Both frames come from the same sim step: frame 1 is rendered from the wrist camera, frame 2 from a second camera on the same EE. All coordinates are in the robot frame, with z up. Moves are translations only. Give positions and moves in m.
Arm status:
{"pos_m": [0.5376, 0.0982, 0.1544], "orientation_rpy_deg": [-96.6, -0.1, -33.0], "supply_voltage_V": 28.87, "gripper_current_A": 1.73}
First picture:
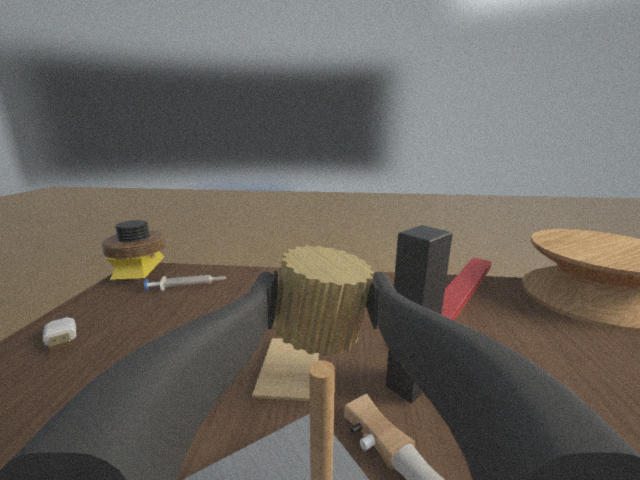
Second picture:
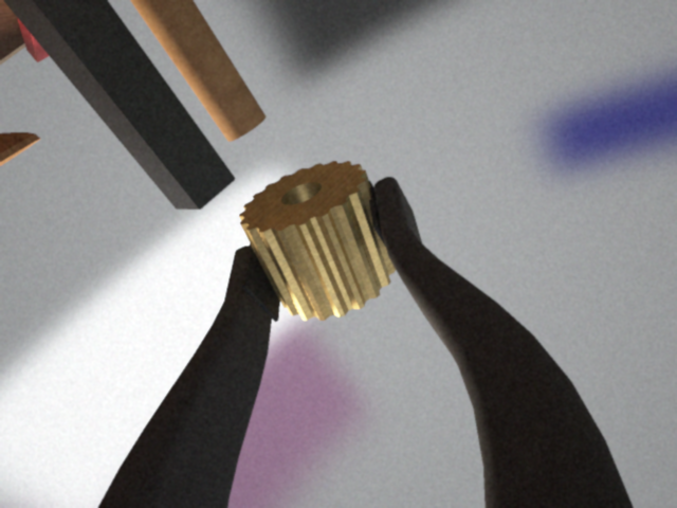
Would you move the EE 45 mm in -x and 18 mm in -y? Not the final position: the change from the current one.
[-0.0450, -0.0180, 0.0000]
